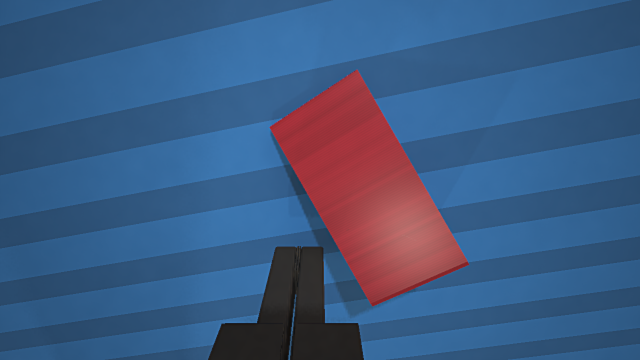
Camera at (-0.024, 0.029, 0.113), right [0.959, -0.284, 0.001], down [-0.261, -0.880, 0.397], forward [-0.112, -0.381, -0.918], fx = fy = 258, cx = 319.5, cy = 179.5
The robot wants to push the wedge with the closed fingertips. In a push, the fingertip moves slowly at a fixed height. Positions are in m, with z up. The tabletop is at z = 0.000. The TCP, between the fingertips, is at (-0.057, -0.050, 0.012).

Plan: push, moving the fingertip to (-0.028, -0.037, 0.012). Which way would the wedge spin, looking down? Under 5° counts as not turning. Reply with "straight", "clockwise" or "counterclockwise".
straight

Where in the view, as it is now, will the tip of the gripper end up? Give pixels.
(350, 220)

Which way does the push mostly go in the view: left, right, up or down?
right

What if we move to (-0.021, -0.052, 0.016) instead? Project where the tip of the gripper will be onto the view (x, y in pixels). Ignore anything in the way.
(374, 250)

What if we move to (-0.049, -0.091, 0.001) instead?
(336, 296)
